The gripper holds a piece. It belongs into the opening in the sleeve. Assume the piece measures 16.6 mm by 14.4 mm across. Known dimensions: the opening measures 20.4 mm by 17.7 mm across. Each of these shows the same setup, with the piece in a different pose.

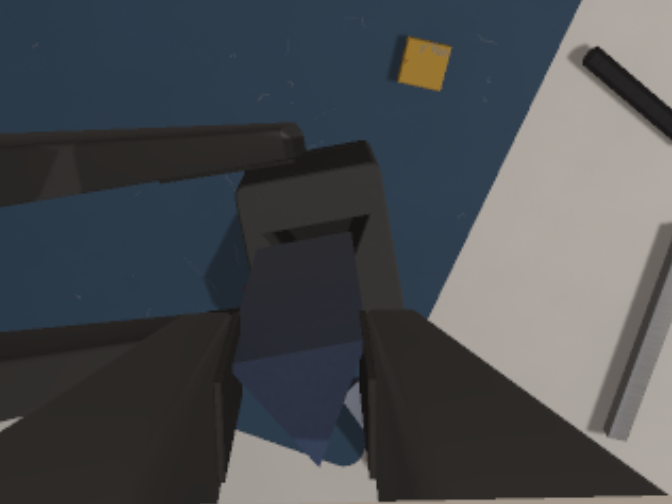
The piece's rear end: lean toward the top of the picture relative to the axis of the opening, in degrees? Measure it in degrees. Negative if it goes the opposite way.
0
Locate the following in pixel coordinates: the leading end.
(309, 266)

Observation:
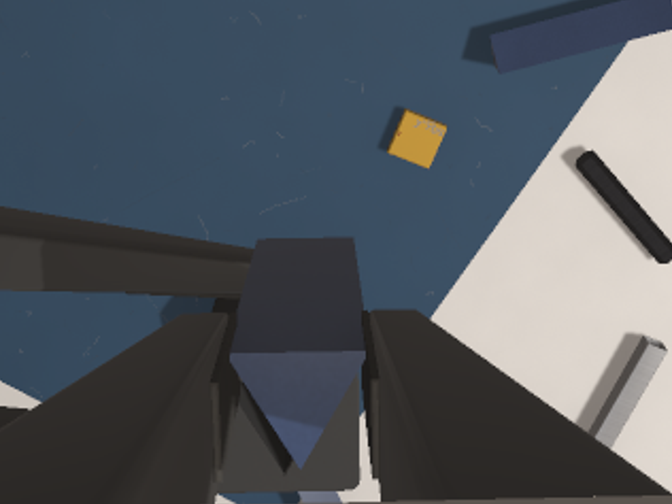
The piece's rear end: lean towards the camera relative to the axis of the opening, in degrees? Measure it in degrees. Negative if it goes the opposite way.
0
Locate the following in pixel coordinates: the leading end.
(306, 265)

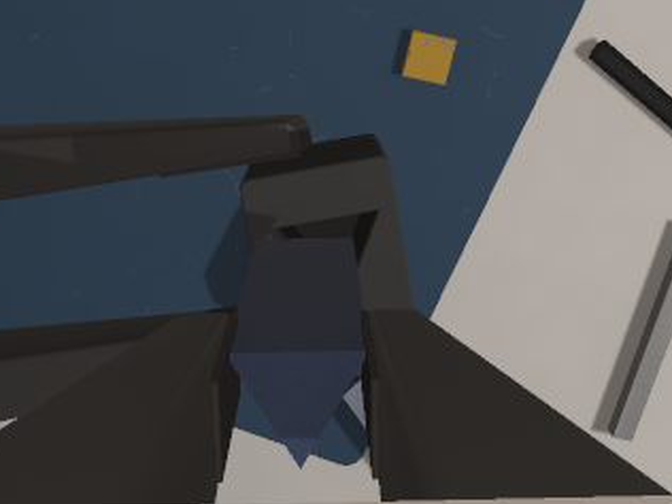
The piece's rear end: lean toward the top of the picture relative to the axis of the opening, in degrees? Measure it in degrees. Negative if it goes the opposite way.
0
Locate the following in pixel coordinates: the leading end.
(305, 265)

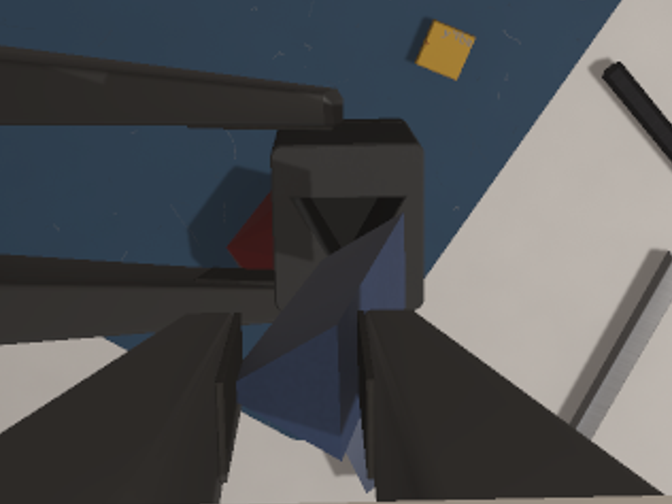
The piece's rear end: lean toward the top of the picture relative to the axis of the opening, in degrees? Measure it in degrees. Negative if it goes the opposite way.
0
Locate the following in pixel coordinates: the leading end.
(377, 259)

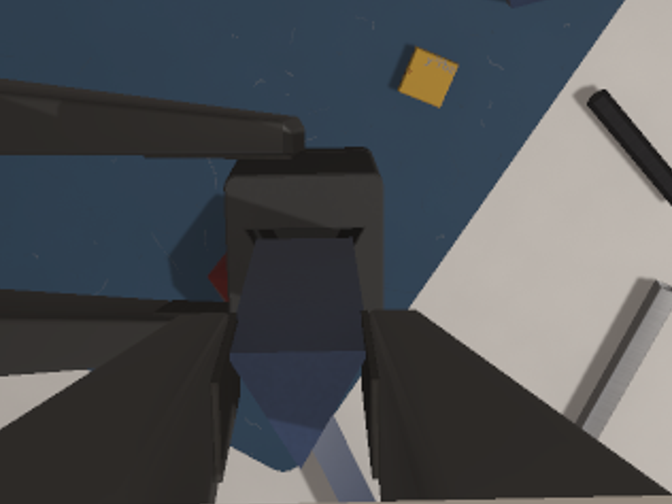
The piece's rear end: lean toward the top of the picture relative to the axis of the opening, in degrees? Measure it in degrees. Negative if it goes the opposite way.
0
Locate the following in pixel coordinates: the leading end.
(305, 265)
